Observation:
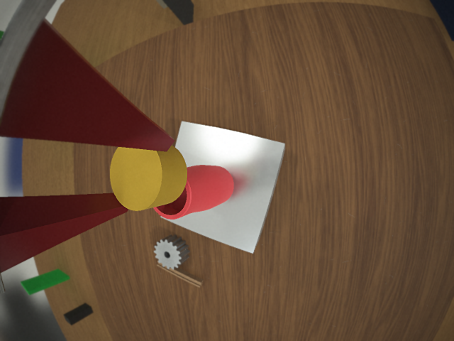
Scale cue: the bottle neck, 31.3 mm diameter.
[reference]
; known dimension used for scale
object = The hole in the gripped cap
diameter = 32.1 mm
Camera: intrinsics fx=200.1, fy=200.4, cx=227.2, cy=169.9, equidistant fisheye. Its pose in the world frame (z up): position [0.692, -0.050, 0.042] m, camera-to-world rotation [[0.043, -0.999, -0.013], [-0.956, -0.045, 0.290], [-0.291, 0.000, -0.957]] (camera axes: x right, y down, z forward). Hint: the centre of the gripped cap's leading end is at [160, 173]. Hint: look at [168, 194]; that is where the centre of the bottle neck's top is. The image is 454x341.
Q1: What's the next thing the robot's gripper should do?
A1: Move the gripped cap 12.3 mm down in the image and 0.9 mm toward the camera. Then slide it straight on.

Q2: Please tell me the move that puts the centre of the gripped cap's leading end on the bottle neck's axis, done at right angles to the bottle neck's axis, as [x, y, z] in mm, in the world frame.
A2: [-12.0, -2.8, 0.0]

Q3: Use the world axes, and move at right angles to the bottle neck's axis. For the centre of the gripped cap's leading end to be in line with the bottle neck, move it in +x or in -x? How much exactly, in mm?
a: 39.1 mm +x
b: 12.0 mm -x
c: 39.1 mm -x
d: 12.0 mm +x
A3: b

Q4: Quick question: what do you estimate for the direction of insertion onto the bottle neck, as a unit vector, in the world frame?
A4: [0.00, 0.00, -1.00]

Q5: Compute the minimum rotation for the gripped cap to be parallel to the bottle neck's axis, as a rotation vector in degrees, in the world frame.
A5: [0, -1, 0]

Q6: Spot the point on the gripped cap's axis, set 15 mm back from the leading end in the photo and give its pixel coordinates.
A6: [144, 173]

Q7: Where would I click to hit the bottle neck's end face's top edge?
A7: [165, 169]

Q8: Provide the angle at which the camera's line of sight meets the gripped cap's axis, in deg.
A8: 36

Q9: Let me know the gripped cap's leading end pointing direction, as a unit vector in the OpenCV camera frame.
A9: [0.28, 0.01, 0.96]

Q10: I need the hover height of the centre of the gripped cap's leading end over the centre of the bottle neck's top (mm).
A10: 4.1

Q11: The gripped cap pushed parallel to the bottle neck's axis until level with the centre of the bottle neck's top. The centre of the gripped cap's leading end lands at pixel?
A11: [164, 173]
